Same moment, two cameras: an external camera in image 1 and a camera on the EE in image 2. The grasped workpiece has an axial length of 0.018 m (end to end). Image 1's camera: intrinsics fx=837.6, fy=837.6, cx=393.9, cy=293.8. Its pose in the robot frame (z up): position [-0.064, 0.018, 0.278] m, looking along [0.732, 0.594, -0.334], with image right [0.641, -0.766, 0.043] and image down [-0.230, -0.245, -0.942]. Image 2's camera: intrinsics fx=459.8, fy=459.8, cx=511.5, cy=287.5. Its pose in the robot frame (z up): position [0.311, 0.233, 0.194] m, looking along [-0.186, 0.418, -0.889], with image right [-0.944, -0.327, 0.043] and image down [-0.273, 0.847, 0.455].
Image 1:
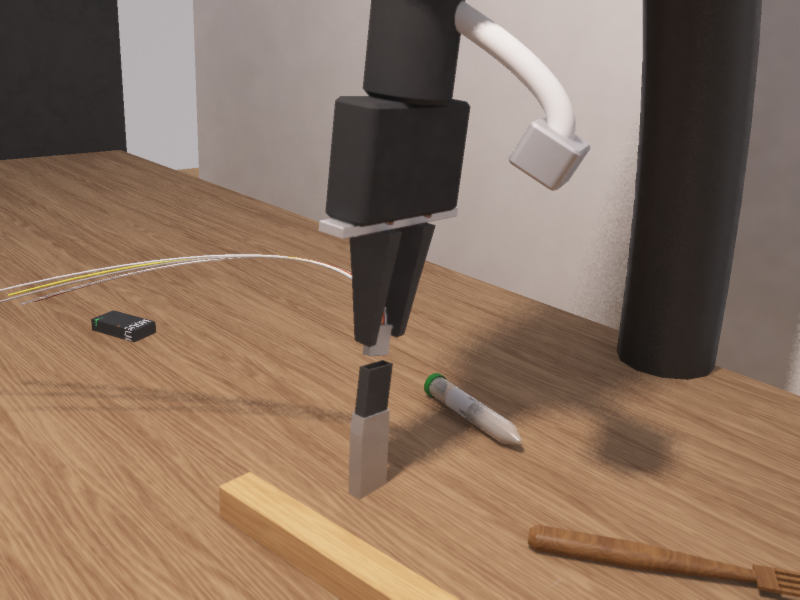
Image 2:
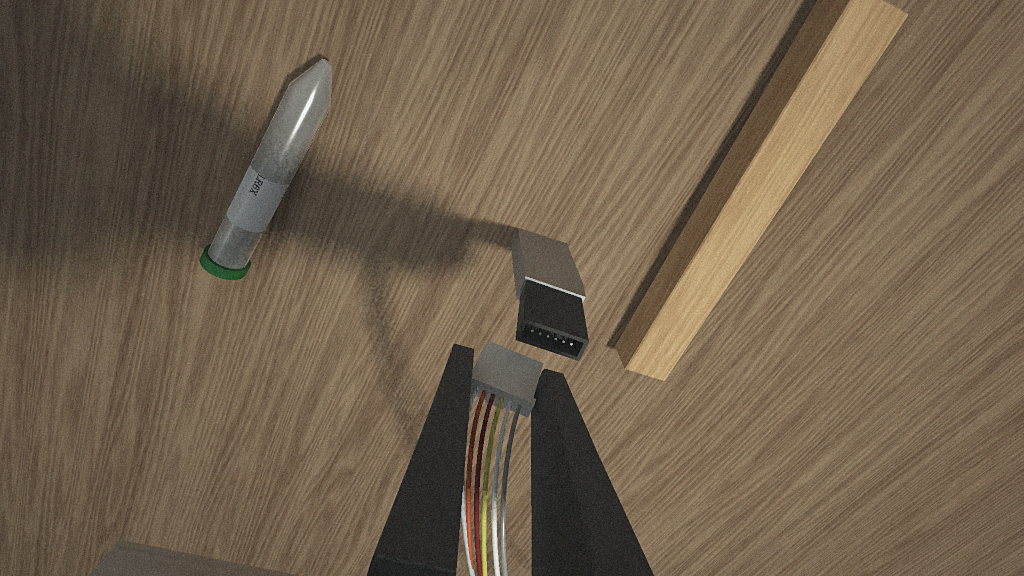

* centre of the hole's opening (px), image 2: (552, 340)
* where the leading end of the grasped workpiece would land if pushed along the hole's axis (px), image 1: (375, 357)
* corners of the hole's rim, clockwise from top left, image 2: (526, 323), (584, 342), (577, 356), (520, 337)
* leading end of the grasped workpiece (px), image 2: (513, 357)
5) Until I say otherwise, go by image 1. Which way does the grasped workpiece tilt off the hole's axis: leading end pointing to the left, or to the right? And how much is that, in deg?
0.4° left
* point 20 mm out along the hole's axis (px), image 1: (380, 331)
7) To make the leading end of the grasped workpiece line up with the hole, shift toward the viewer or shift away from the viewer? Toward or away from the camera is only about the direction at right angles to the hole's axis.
toward
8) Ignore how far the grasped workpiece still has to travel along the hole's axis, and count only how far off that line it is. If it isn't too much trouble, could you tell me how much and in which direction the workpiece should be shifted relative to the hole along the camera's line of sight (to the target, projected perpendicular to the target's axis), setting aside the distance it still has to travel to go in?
13 mm toward the camera
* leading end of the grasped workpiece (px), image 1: (375, 355)
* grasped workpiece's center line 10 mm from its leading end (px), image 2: (505, 378)
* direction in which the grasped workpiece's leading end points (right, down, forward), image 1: [-0.12, 0.99, 0.07]
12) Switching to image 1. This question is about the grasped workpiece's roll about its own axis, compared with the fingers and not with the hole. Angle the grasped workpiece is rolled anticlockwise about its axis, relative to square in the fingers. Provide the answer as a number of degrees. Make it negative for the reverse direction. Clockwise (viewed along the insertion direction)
0.9
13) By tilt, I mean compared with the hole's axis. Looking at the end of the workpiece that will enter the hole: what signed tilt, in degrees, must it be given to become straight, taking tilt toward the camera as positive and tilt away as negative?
-10.3°
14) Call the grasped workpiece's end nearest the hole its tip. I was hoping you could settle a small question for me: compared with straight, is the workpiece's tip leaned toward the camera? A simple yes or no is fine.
Yes
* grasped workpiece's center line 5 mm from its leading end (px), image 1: (376, 346)
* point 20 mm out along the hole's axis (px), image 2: (553, 380)
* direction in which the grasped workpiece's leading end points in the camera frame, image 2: [0.23, -0.46, 0.86]
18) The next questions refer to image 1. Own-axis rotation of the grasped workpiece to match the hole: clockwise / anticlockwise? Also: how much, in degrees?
1.0° clockwise
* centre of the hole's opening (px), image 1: (376, 365)
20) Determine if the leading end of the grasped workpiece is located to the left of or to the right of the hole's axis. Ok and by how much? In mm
1 mm left
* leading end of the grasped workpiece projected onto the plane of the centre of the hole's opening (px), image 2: (513, 354)
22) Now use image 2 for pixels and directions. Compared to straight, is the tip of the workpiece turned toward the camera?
Yes
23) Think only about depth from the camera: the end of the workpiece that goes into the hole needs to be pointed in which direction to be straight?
Away from the camera
